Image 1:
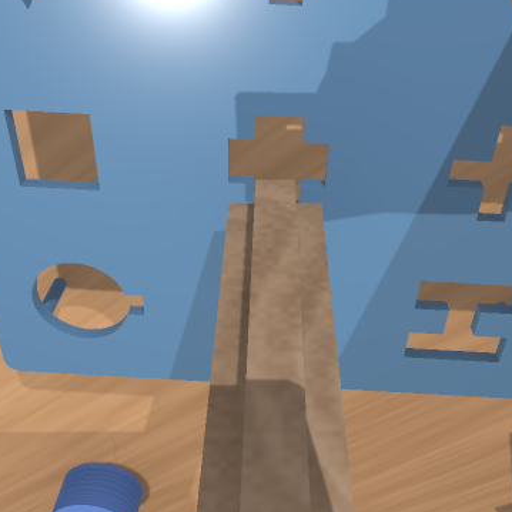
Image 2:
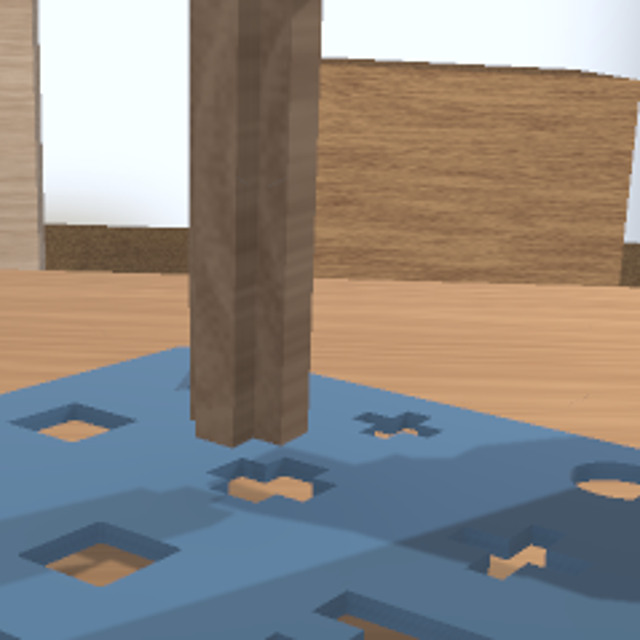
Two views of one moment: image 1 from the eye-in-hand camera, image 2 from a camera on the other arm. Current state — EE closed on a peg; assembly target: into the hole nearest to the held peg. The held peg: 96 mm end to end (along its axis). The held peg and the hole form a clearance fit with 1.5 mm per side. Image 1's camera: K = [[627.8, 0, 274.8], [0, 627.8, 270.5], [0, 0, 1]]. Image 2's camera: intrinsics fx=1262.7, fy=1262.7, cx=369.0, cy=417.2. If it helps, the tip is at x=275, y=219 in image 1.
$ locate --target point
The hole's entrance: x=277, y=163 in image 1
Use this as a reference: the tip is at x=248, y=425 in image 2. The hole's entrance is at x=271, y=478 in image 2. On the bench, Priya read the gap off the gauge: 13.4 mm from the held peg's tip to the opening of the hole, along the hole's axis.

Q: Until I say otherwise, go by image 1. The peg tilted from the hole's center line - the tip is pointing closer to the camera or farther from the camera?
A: Closer
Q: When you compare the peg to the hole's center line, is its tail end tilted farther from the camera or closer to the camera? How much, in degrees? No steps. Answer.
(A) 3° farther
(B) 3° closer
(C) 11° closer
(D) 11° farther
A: A
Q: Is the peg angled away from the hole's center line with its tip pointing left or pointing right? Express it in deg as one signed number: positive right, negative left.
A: -2
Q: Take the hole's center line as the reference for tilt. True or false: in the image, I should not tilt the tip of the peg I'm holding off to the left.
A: True
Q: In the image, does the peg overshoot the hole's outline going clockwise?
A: No.
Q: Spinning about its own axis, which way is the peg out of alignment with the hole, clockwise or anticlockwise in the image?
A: It's out anticlockwise.
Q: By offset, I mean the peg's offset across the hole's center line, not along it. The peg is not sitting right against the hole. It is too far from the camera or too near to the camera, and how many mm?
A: Too far from the camera, by 8.1 mm.
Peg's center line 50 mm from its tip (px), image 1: x=275, y=376
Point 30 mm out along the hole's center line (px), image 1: x=273, y=226
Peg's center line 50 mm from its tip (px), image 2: x=252, y=170
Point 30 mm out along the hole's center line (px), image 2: x=275, y=336
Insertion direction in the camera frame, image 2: [-0.05, 0.95, 0.30]
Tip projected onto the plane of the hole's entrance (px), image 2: x=247, y=489
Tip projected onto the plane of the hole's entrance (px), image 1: x=277, y=192
